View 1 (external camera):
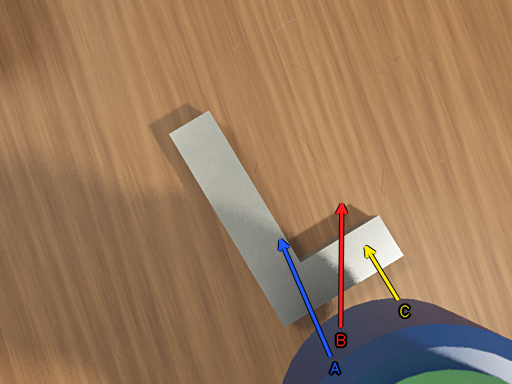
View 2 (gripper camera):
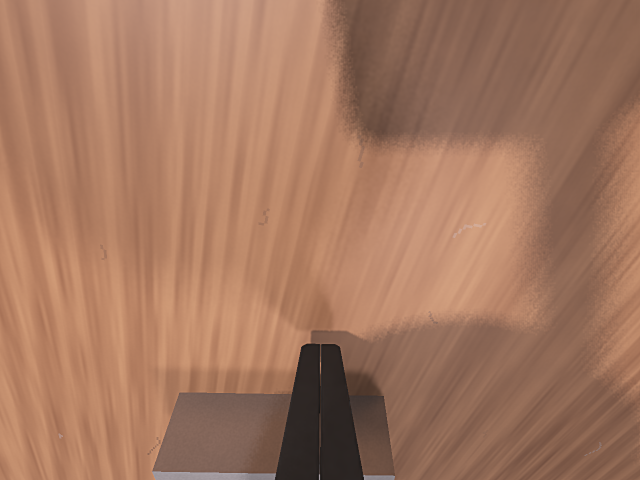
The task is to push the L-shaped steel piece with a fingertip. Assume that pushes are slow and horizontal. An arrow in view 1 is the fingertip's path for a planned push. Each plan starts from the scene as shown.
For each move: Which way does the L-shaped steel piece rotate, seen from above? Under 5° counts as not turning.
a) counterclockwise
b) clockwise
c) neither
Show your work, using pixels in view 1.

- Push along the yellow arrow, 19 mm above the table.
Center of mass: (276, 229)
Path: (397, 299) to (366, 247)
Looking along the push, its line passes 36 mm right of the center of mass.
Pushing on the right turns it counterclockwise.
Answer: a

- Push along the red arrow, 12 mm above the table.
Center of mass: (276, 229)
Path: (340, 326) to (341, 205)
Looking along the push, its line passes 35 mm right of the center of mass.
Pushing on the right turns it counterclockwise.
Answer: a
